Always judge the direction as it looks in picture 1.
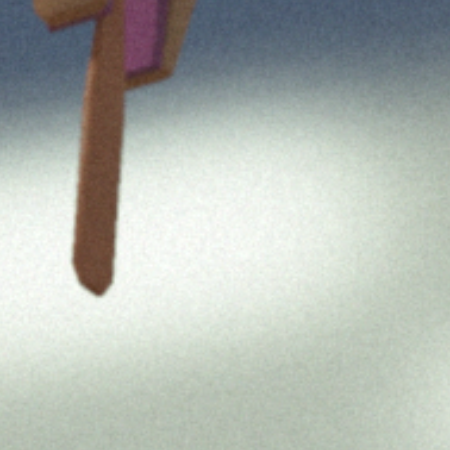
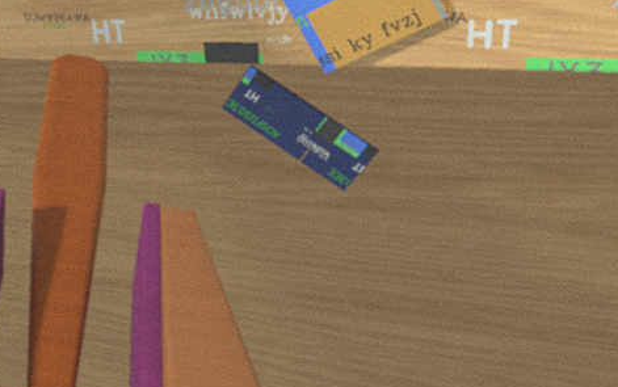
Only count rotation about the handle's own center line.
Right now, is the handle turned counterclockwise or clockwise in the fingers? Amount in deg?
counterclockwise, 6°

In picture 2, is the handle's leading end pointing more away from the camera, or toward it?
away
